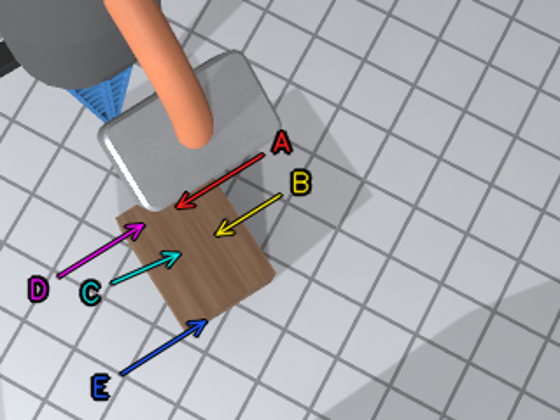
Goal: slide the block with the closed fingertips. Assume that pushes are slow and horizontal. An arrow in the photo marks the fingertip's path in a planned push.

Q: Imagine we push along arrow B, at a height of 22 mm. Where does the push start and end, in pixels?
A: From (280, 195) to (217, 234)

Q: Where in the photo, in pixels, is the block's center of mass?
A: (195, 251)

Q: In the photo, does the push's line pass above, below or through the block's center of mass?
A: Through it

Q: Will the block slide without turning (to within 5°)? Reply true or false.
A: true
